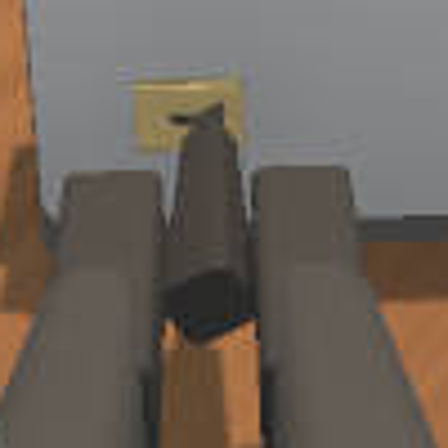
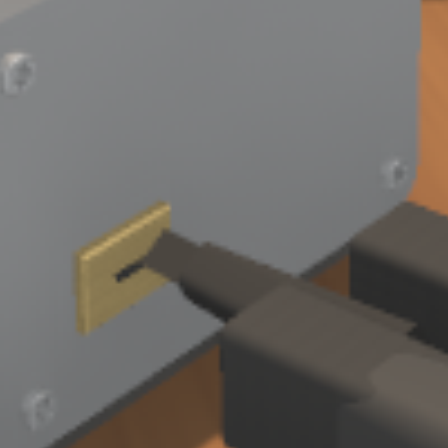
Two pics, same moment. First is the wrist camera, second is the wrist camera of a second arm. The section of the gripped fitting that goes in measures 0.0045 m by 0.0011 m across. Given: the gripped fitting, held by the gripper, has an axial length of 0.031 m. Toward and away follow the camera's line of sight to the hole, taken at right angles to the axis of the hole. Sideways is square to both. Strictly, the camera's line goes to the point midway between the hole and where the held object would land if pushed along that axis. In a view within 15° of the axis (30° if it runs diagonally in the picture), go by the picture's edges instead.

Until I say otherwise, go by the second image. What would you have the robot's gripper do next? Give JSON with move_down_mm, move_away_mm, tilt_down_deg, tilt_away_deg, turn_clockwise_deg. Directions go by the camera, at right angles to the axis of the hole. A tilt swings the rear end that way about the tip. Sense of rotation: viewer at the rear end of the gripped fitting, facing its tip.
{"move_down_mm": 2.8, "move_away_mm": -0.8, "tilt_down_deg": -2, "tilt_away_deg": -1, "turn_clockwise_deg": 31}
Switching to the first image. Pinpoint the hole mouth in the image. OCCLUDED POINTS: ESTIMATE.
(189, 119)
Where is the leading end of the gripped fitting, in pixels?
(209, 111)
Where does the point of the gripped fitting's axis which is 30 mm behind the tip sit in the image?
(209, 299)
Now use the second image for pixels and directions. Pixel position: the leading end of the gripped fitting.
(153, 248)
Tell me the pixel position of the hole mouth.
(130, 269)
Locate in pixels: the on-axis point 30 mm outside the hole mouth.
(371, 380)
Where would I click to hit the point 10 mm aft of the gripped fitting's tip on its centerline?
(229, 286)
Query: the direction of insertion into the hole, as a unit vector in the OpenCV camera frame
[-0.78, -0.26, 0.57]
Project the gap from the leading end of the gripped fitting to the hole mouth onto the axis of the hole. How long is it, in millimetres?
0.9 mm
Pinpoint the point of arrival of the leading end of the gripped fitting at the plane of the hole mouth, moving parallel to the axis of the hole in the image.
(146, 245)
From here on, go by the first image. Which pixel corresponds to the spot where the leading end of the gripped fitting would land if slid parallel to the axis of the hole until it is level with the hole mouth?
(209, 107)
